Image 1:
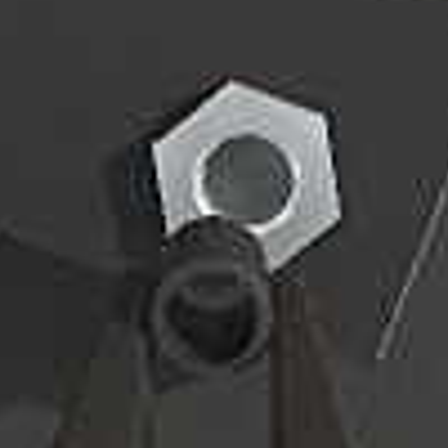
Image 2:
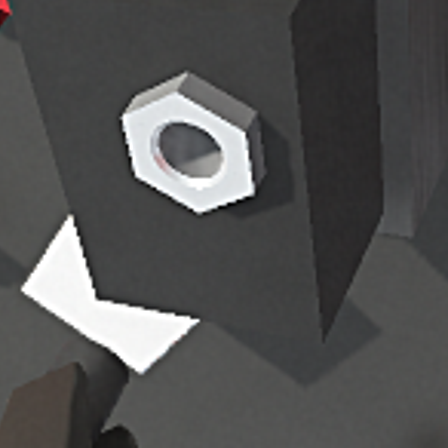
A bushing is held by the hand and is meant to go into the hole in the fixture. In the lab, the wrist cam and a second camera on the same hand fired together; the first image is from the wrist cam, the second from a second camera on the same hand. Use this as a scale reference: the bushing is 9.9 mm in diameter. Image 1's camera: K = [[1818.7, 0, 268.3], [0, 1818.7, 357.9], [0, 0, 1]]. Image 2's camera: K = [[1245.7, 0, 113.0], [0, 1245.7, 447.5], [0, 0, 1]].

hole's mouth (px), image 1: (246, 182)
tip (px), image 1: (213, 269)
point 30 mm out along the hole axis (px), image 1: (243, 224)
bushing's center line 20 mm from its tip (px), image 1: (210, 319)
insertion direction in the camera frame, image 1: [0.00, -0.23, 0.97]
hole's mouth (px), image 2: (187, 155)
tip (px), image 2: (95, 365)
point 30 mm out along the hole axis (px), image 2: (101, 299)
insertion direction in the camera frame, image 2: [0.42, -0.76, 0.50]
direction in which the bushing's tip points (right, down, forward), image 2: [0.41, -0.75, 0.52]
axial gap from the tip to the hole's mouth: 39.7 mm
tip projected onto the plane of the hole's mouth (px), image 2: (210, 166)
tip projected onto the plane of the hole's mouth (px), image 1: (223, 205)
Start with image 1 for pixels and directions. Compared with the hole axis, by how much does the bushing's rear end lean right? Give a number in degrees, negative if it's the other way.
1
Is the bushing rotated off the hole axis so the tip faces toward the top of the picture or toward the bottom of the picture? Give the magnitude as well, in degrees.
up, 1°
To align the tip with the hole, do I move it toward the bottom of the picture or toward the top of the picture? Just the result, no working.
up
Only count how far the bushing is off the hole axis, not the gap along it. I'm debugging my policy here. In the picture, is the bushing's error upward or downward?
Downward
